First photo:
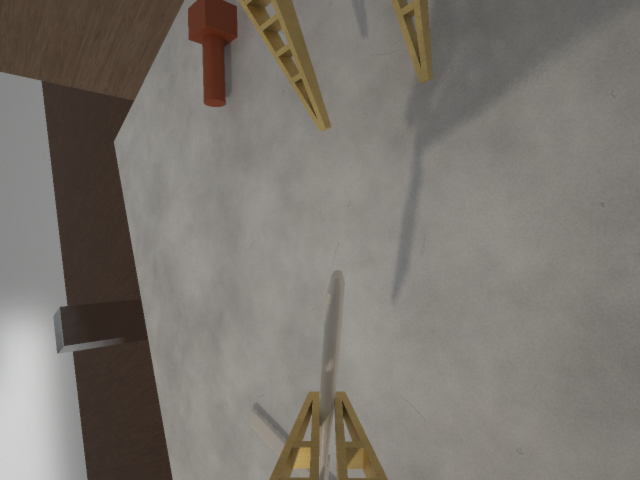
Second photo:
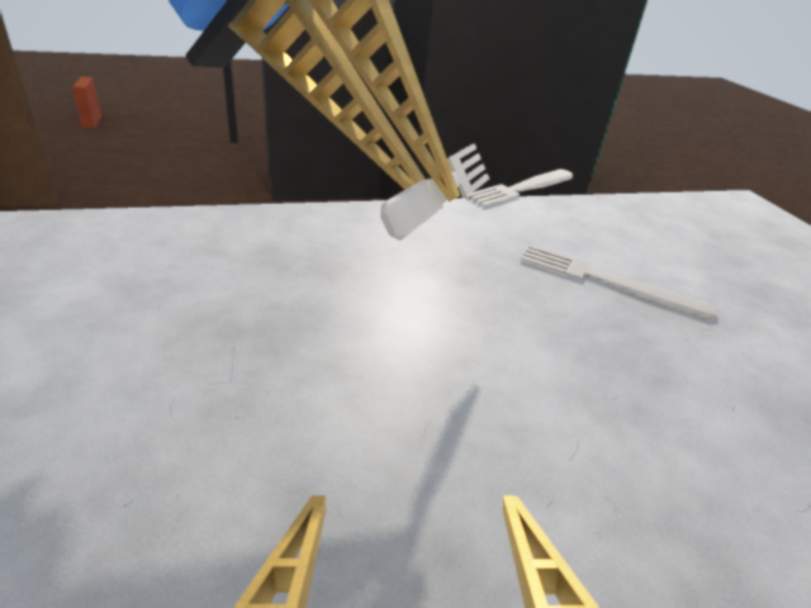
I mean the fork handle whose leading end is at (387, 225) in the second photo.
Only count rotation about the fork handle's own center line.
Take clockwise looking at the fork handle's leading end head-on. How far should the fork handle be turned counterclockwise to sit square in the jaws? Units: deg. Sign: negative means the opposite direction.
11
